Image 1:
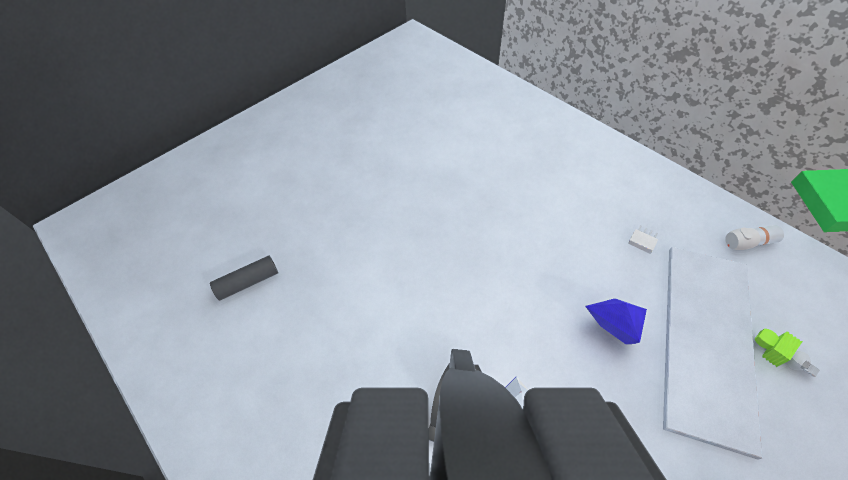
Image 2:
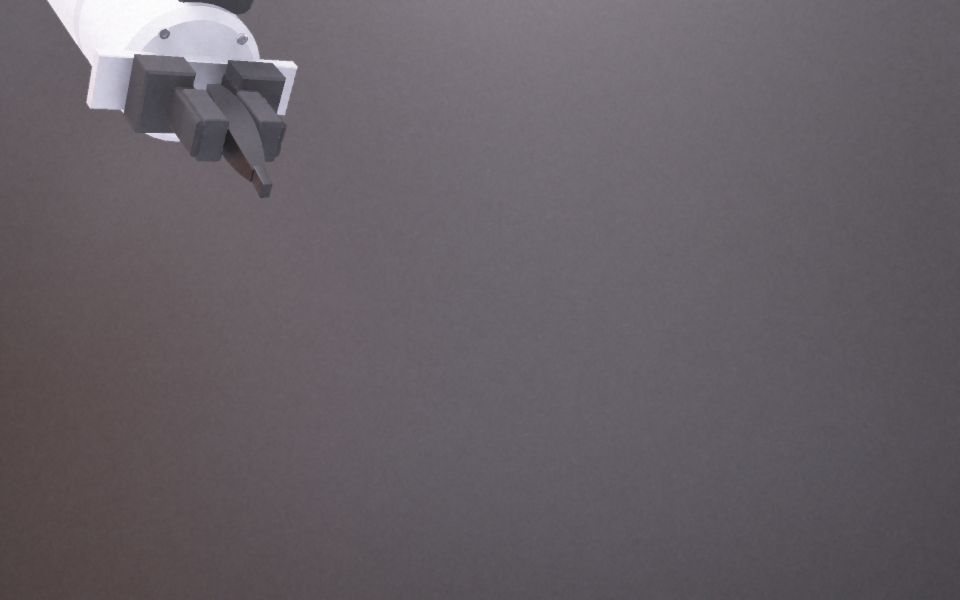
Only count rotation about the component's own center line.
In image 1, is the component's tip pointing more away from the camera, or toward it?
Away
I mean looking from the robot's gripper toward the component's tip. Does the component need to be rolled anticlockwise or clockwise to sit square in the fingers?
Anticlockwise
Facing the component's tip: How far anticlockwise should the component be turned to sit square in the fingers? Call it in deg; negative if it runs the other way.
-7
